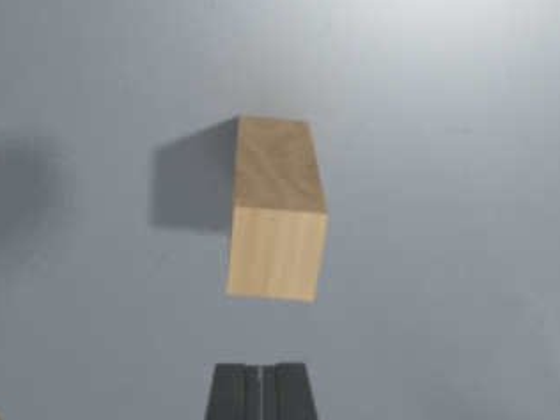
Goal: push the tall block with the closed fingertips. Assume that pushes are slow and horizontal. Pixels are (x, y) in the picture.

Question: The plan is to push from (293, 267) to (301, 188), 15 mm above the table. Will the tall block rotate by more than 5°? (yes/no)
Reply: yes
